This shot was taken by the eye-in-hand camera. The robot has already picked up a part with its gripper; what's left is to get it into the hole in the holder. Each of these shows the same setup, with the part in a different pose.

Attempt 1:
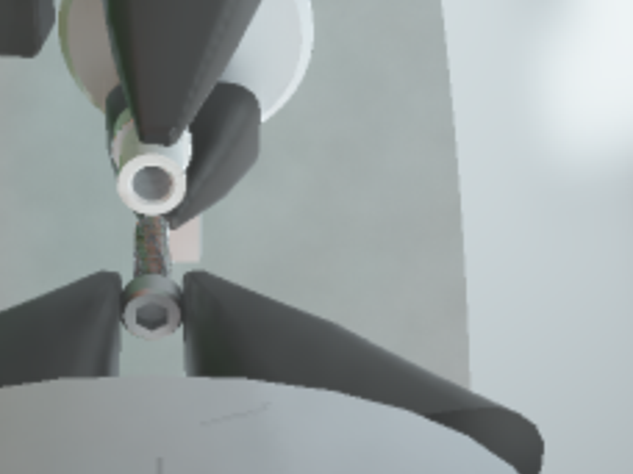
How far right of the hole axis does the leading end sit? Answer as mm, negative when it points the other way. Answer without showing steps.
0
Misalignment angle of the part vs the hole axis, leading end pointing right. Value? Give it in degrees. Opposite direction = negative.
0
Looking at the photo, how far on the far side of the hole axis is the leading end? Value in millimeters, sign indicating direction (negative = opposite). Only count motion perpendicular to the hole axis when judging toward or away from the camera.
0
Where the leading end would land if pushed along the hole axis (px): (151, 184)

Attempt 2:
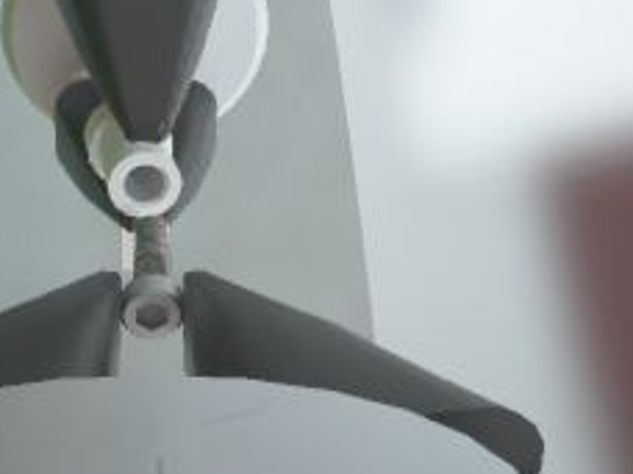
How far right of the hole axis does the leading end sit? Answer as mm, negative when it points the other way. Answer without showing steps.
-1
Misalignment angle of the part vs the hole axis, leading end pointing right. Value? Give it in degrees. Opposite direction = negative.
9
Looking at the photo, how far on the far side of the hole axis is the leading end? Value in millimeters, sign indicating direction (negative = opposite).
4
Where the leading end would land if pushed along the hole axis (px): (144, 208)

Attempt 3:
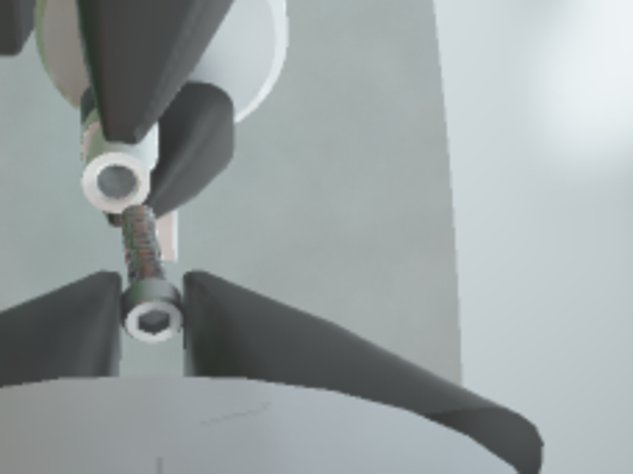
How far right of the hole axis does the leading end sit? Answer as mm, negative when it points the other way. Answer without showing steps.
3
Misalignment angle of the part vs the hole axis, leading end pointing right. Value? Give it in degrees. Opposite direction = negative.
-6
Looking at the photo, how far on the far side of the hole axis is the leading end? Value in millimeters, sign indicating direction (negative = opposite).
-2
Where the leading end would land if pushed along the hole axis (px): (138, 171)

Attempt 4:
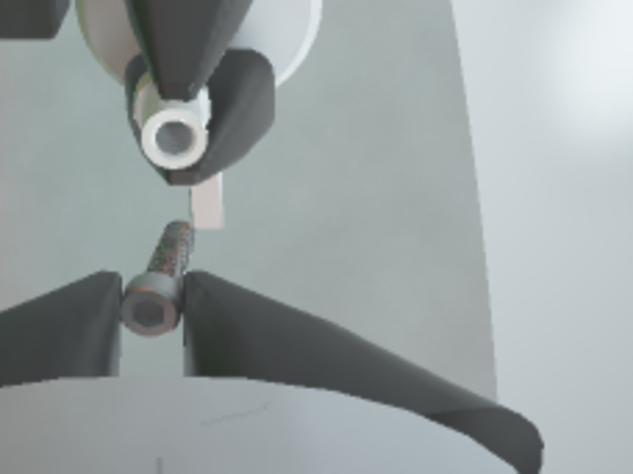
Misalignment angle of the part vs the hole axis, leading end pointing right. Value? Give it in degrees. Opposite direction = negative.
11
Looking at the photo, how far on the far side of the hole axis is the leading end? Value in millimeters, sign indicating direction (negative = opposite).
6
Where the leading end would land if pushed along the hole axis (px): (176, 169)

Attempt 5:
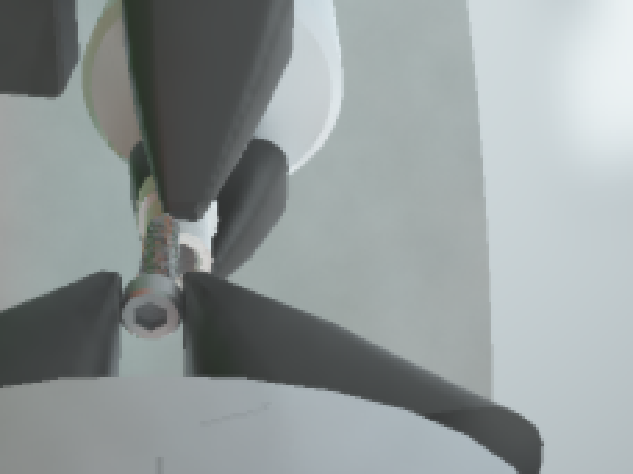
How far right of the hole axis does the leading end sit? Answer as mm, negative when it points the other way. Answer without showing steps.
-2
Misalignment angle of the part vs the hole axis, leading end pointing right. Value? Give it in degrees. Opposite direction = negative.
3
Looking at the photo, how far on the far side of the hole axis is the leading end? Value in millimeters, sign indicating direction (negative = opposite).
-11
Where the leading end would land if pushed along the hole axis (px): (165, 202)

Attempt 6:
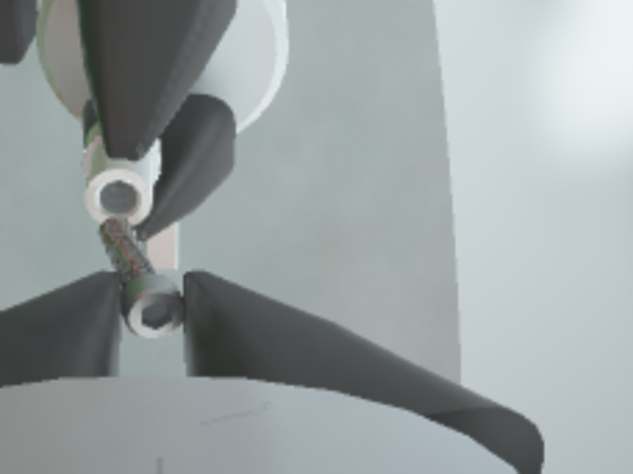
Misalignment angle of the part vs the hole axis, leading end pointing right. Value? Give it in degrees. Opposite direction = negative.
-14
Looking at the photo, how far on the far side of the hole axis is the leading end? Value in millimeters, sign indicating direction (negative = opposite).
-4
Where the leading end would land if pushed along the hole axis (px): (119, 180)

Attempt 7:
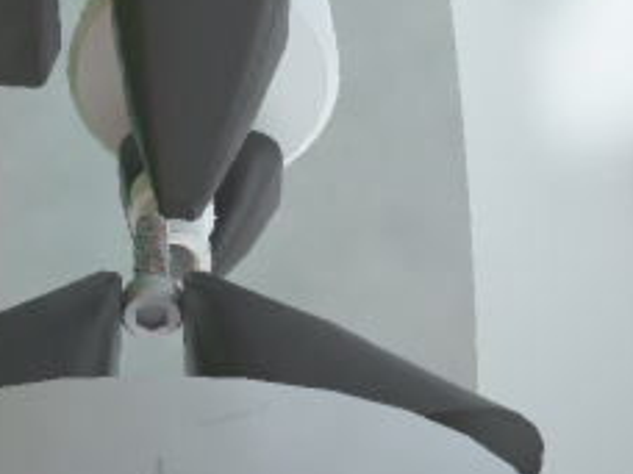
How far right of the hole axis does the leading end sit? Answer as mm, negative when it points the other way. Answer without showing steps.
-3
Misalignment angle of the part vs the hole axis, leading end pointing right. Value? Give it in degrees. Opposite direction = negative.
0
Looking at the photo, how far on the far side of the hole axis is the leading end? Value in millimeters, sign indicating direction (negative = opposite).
-8
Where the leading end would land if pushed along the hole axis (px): (151, 220)
